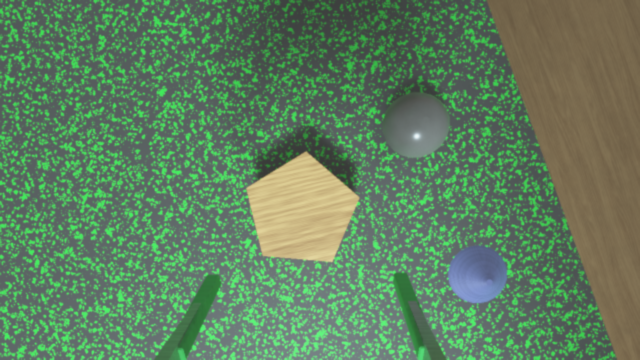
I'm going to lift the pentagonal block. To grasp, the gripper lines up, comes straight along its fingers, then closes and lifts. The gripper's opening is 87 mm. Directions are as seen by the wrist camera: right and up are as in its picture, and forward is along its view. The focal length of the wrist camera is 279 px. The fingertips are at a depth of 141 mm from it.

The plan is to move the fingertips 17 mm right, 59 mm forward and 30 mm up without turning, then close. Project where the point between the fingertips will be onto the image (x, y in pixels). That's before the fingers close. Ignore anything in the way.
(334, 207)

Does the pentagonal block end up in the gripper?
No

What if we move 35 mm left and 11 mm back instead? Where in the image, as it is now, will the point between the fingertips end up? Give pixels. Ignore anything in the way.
(231, 286)

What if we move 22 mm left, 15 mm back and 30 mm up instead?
(257, 224)

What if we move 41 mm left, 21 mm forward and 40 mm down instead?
(237, 335)

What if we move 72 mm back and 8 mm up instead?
(292, 349)
